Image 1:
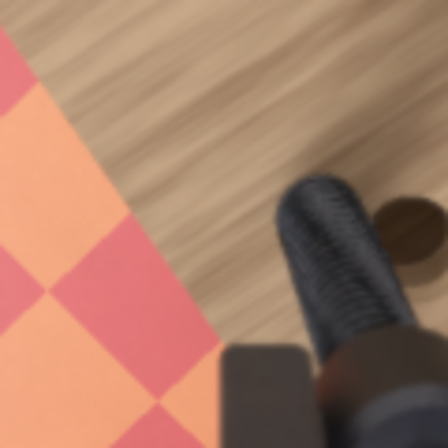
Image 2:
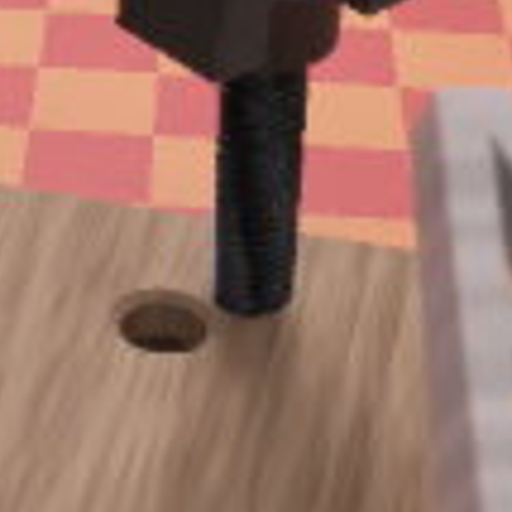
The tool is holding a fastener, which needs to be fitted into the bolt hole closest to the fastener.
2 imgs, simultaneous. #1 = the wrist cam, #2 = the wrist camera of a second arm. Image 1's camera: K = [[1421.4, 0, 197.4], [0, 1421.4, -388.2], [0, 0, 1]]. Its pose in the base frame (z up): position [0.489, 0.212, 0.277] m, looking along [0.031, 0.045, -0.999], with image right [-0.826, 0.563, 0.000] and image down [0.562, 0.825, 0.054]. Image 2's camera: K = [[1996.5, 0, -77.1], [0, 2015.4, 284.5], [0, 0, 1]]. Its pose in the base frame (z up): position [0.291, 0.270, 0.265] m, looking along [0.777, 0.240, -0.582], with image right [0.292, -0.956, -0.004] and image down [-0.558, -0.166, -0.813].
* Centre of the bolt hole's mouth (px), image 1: (412, 247)
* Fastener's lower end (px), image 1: (319, 216)
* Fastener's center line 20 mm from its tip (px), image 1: (349, 295)
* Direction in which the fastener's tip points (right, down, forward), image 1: [-0.09, -0.03, 1.00]
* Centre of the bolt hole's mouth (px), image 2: (163, 320)
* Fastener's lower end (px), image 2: (251, 293)
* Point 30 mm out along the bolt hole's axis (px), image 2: (178, 137)
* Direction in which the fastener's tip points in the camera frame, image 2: [0.06, 0.77, 0.64]
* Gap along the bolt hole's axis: 2 mm
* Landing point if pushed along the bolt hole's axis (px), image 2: (250, 303)
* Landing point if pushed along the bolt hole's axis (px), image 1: (317, 209)
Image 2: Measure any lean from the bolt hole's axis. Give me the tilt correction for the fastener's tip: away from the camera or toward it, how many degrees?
Toward the camera, 5°
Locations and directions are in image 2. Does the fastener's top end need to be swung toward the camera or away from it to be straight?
The top end needs to be swung away from the camera.
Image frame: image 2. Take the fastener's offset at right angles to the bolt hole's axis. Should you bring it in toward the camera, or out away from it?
In toward the camera
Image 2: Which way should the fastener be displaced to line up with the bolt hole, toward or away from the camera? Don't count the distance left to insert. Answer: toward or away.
toward
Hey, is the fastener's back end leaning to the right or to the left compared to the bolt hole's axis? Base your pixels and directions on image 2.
Left
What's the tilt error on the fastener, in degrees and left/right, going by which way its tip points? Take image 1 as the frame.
5° left
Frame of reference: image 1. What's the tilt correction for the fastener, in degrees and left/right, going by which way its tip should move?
5° right
